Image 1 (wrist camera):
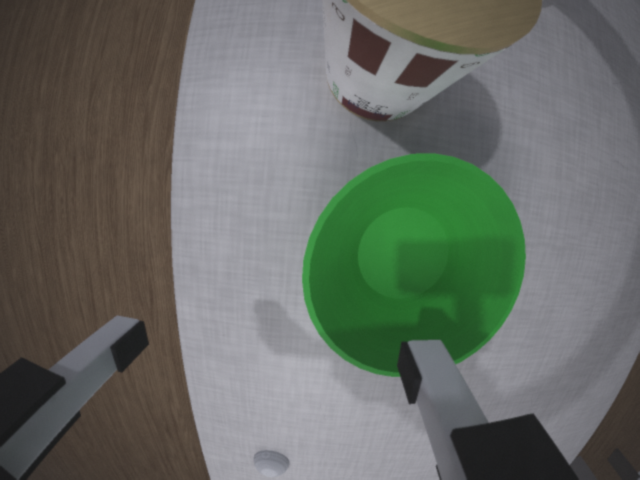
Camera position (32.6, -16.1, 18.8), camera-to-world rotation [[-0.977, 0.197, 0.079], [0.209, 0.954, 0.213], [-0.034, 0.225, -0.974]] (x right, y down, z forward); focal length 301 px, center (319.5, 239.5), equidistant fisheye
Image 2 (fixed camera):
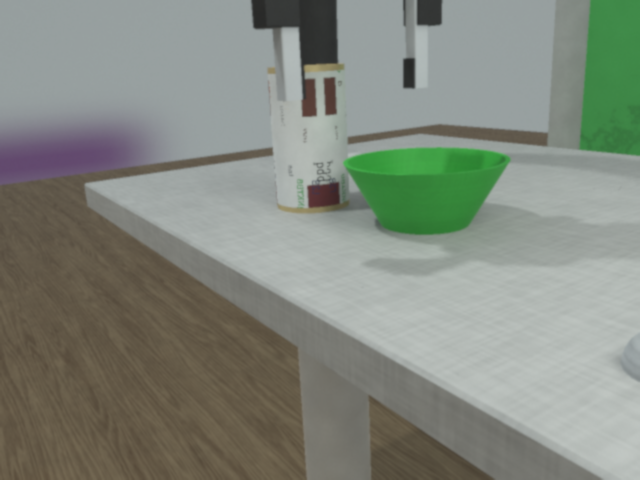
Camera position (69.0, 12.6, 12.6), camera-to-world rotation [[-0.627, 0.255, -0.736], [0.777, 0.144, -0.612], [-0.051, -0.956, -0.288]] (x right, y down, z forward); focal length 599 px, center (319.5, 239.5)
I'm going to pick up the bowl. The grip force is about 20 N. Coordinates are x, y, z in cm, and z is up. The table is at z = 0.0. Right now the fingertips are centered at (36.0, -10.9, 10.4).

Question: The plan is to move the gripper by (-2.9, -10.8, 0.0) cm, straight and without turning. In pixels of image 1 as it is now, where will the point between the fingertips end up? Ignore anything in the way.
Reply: (274, 3)

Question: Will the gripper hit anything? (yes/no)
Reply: yes

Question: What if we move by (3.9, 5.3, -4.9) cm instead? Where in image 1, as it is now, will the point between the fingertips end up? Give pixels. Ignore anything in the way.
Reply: (243, 384)

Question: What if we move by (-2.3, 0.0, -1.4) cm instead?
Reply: (330, 318)

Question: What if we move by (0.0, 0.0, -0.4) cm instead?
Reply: (264, 342)

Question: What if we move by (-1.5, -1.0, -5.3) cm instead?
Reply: (310, 264)

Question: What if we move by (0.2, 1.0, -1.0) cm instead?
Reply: (271, 356)

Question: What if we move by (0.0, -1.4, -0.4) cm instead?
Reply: (253, 306)

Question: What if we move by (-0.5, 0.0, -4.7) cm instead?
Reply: (292, 292)

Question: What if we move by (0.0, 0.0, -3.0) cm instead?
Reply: (277, 309)
